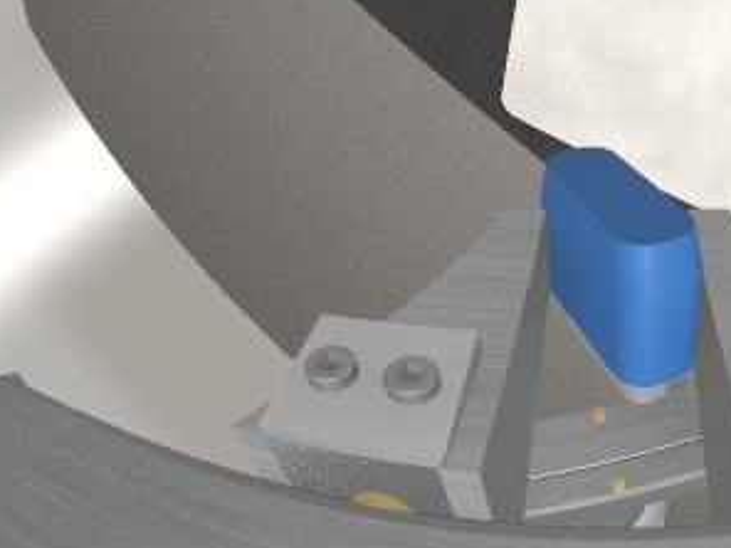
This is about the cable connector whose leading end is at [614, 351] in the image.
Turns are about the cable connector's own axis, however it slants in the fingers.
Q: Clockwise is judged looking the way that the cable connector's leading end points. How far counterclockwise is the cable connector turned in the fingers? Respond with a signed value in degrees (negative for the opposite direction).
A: 28.4
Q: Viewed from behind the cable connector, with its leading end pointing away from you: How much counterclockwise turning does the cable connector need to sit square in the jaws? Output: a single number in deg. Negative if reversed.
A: -28.4
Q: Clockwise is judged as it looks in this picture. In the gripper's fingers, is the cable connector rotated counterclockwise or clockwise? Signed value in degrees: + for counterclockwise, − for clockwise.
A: 28.4
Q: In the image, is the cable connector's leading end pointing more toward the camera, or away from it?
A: away
